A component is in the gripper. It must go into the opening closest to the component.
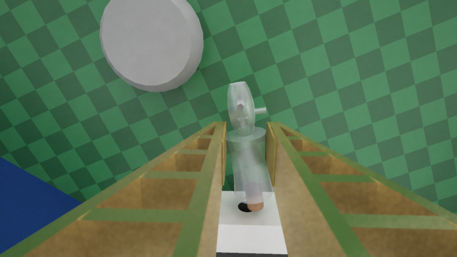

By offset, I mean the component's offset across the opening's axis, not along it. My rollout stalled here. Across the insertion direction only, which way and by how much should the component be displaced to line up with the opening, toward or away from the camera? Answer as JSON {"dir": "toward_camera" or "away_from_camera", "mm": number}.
{"dir": "away_from_camera", "mm": 4}
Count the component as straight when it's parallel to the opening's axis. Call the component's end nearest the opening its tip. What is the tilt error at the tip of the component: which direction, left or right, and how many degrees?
Right, 9°
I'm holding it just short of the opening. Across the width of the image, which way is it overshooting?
To the right.
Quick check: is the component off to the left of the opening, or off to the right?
It's off to the right.
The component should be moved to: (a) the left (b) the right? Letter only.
a
